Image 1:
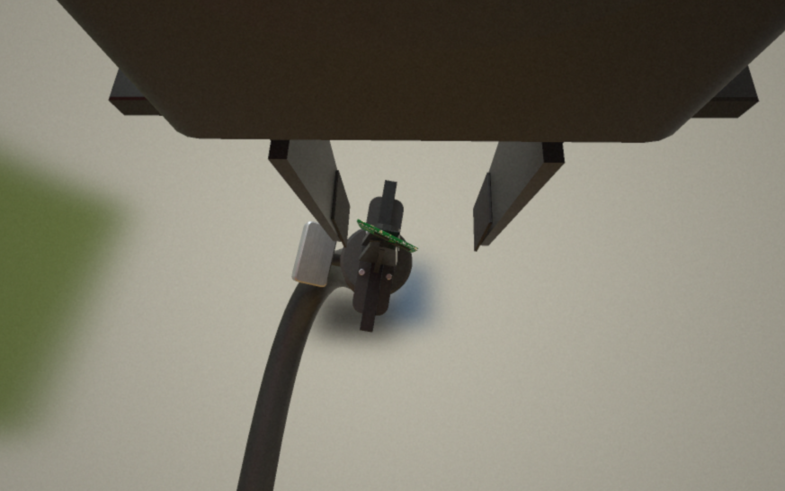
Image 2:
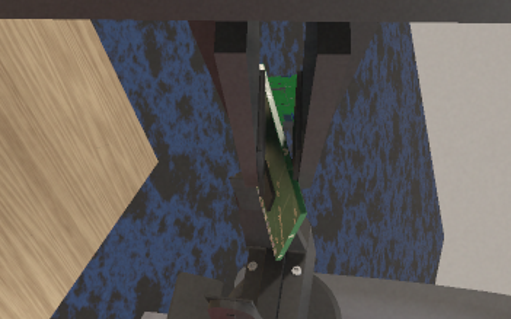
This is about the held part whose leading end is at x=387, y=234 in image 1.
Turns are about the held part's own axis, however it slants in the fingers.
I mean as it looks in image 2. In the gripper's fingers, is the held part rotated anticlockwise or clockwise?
Anticlockwise

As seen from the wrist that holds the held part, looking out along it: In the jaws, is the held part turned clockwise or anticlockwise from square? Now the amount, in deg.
16° anticlockwise
